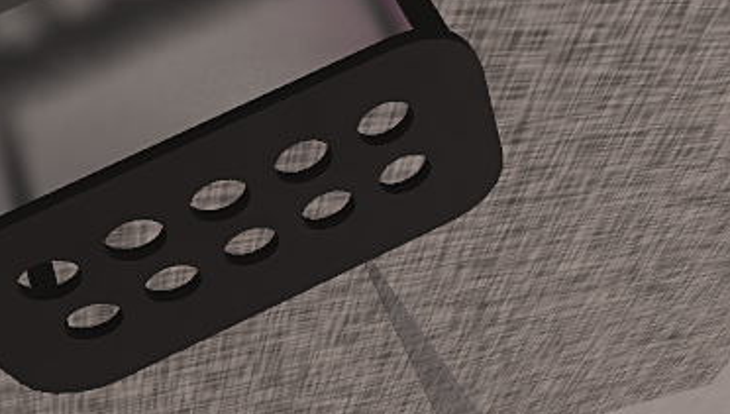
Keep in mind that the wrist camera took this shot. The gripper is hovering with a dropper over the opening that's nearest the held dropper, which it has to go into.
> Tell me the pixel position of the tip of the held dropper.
[367, 261]
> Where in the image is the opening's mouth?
[329, 210]
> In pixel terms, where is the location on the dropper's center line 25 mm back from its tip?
[437, 379]
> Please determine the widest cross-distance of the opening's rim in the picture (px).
56 px
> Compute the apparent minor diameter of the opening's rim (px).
33 px
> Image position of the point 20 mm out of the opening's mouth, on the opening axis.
[370, 298]
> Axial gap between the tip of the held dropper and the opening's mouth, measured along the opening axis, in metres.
0.012 m
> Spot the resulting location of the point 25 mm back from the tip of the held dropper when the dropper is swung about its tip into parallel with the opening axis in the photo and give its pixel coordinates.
[423, 380]
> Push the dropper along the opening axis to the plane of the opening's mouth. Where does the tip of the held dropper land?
[343, 211]
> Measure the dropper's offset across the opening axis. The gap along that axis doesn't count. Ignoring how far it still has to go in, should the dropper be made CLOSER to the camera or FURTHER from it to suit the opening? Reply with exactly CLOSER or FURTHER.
CLOSER
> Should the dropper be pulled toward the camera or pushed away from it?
pulled
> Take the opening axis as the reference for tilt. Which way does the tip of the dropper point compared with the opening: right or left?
Left
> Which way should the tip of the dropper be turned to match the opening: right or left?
Right
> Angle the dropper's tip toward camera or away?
away
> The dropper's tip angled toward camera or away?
toward
